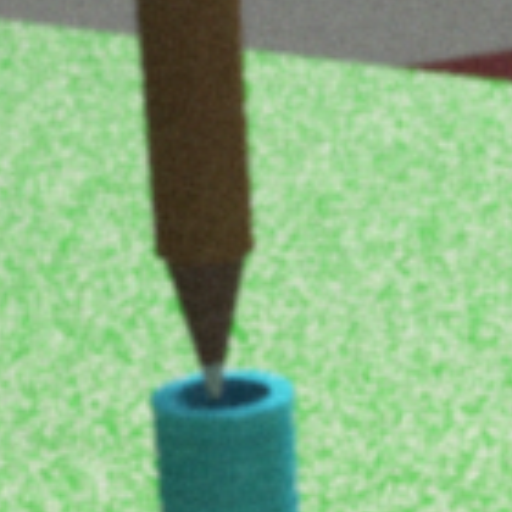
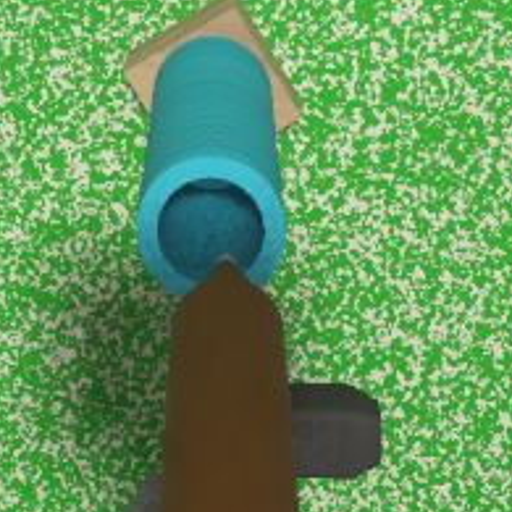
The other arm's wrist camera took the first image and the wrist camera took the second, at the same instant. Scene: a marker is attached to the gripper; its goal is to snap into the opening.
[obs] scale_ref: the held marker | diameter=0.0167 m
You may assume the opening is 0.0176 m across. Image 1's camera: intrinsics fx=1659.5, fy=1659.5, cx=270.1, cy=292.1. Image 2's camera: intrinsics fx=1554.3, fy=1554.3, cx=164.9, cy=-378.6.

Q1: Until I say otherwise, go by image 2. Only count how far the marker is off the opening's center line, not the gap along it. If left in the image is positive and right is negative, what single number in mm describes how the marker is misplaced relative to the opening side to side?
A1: -2.5 mm

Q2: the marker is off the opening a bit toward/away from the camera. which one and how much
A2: away, 4.0 mm

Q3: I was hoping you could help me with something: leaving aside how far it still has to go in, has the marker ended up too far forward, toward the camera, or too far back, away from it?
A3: back
